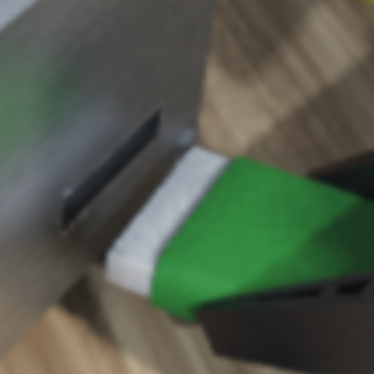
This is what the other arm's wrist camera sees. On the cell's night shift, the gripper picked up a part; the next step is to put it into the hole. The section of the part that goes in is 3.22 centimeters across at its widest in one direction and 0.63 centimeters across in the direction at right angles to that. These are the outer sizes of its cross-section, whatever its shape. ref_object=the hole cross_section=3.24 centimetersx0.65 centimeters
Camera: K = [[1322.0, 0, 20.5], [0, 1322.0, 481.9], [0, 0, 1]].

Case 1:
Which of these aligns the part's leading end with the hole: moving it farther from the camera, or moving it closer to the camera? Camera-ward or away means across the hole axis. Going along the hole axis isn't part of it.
closer
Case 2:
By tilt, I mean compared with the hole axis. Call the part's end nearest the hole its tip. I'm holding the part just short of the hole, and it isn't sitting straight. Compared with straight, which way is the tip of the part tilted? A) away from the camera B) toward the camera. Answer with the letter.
B
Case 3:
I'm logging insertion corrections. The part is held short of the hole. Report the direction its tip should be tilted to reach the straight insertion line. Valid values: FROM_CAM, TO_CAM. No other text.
FROM_CAM
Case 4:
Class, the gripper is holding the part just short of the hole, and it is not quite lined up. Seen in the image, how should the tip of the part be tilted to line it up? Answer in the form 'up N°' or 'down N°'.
up 2°
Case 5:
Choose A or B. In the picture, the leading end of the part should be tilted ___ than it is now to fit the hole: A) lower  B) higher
B
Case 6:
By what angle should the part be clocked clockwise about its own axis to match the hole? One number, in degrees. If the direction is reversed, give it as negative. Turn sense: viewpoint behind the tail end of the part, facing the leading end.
2
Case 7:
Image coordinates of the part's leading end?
(150, 211)
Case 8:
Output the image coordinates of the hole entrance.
(113, 166)
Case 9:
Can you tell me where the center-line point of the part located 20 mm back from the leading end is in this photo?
(260, 252)
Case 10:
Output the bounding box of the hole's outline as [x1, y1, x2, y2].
[61, 103, 162, 233]
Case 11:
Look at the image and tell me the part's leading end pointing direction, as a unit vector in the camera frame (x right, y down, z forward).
[-0.87, -0.40, 0.30]
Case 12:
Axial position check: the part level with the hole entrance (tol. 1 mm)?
no
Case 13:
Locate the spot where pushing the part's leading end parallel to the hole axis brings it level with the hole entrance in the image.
(111, 194)
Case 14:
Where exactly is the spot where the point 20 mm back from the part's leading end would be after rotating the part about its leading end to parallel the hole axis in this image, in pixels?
(257, 255)
